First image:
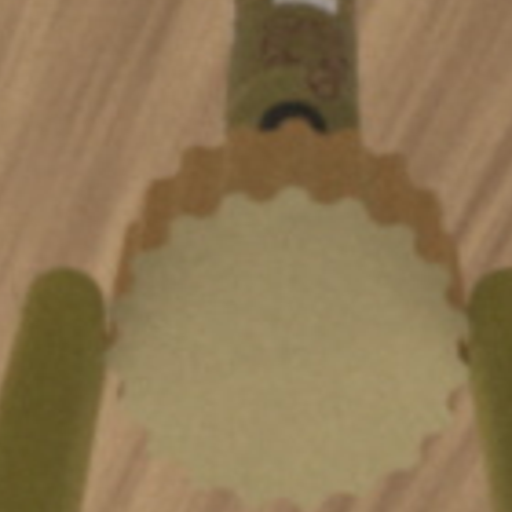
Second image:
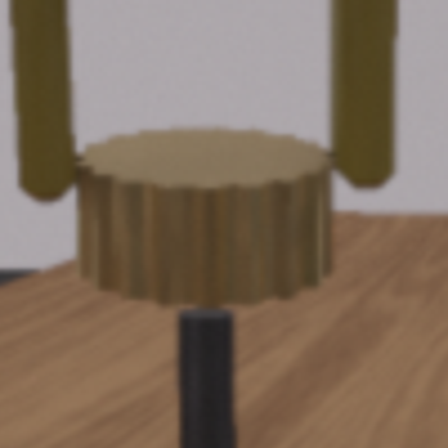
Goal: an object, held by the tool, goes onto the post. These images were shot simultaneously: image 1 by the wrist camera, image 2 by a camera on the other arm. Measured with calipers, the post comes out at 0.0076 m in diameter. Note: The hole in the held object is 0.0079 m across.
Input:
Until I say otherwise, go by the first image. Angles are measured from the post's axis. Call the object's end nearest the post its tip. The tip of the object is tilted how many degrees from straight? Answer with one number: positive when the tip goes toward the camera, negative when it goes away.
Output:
-9°
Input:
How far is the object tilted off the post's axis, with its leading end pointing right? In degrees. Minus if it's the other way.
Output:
0
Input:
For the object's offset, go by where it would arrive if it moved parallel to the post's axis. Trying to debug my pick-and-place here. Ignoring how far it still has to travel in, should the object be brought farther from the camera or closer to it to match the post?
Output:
Farther
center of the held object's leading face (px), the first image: (289,274)
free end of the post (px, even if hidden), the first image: (290,247)
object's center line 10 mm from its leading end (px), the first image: (288,326)
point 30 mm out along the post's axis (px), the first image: (285,453)
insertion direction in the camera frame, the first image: [0.01, -0.48, 0.88]
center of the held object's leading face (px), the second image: (204,265)
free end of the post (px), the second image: (205,312)
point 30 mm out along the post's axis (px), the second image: (200,85)
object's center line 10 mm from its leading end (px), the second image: (204,191)
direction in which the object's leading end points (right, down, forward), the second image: [0.01, 0.98, 0.22]
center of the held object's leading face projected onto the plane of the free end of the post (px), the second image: (205,314)
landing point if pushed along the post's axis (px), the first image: (290,234)
